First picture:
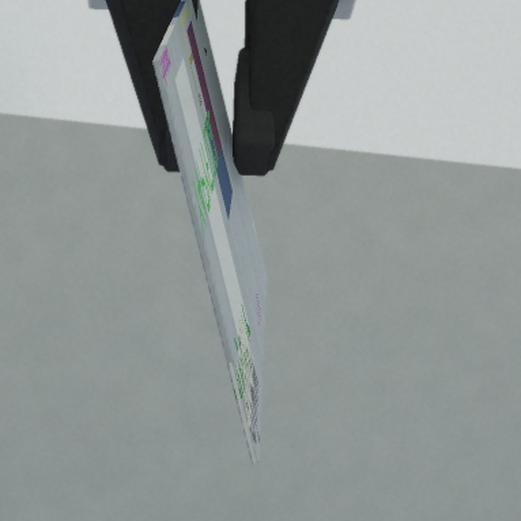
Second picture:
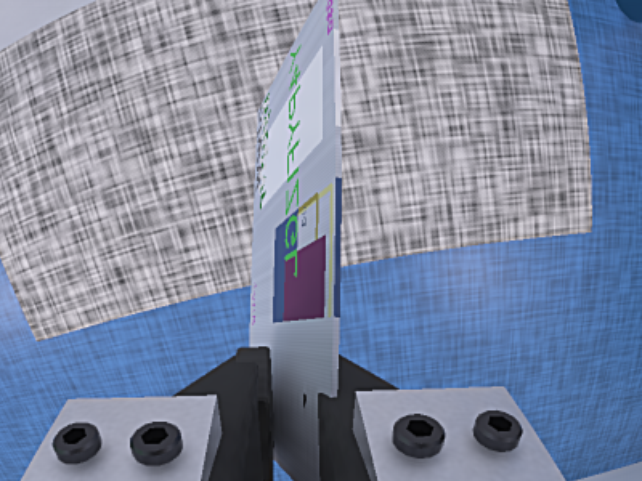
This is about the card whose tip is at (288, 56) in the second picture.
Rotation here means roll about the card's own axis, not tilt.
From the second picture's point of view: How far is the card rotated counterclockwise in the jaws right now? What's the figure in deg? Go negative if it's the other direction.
-16
